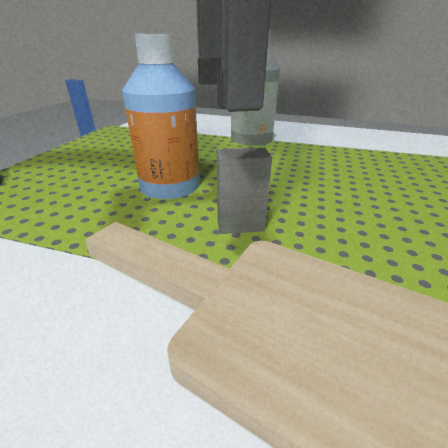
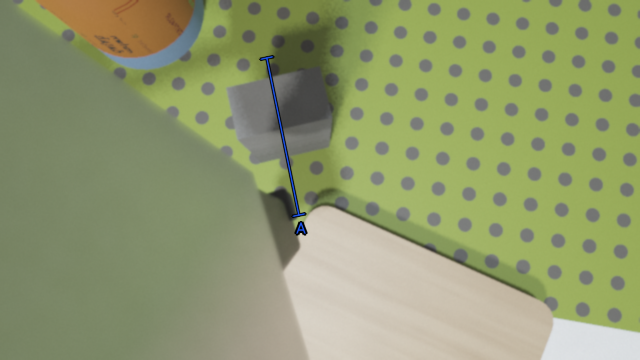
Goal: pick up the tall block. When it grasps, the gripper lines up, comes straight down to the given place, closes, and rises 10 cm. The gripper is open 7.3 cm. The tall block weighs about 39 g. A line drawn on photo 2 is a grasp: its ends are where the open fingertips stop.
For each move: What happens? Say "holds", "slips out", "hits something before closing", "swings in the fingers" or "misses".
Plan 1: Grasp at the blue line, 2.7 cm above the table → holds
